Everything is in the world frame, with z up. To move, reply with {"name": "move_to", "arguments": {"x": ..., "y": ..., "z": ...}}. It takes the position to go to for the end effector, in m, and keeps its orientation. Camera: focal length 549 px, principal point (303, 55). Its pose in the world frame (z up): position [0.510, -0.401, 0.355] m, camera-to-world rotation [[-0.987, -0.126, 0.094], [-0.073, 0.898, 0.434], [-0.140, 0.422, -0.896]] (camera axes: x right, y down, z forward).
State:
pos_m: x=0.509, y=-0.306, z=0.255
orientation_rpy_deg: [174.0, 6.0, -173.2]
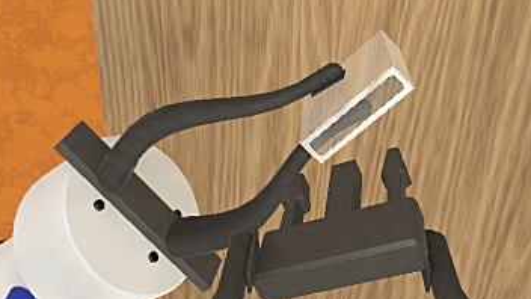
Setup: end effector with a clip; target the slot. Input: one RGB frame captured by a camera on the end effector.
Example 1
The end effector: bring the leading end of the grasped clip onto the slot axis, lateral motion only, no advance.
{"name": "move_to", "arguments": {"x": 0.506, "y": -0.311, "z": 0.254}}

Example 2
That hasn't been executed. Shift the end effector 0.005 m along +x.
{"name": "move_to", "arguments": {"x": 0.514, "y": -0.306, "z": 0.255}}

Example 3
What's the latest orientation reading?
[174.0, 6.0, -173.2]
